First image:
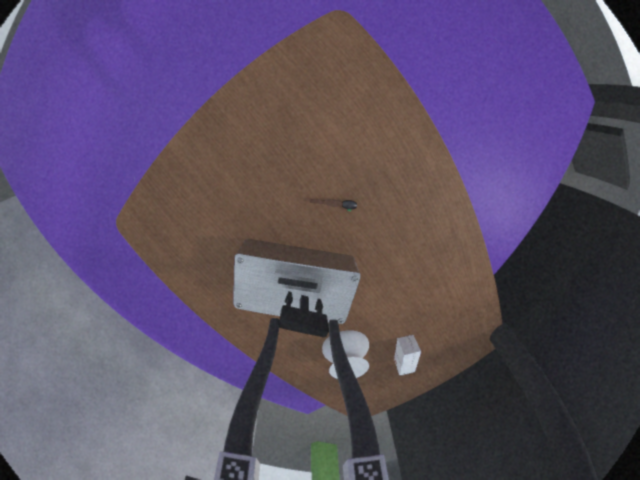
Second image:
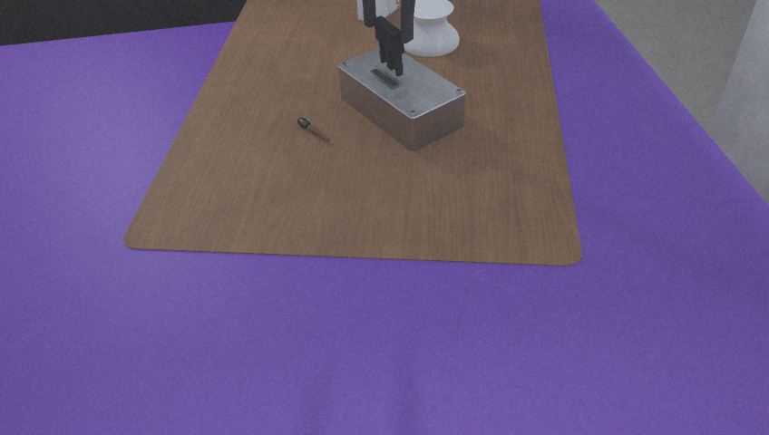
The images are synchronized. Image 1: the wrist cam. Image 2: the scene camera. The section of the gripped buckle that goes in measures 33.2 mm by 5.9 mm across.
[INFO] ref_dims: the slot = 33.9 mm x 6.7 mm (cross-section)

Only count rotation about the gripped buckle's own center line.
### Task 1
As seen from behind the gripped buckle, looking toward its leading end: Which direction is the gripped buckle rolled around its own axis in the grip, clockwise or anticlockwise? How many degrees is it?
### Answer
clockwise, 15°

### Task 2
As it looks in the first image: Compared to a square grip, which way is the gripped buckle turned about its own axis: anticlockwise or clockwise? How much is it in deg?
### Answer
clockwise, 15°

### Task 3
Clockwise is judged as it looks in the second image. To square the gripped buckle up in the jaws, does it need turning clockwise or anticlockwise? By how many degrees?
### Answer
anticlockwise, 15°
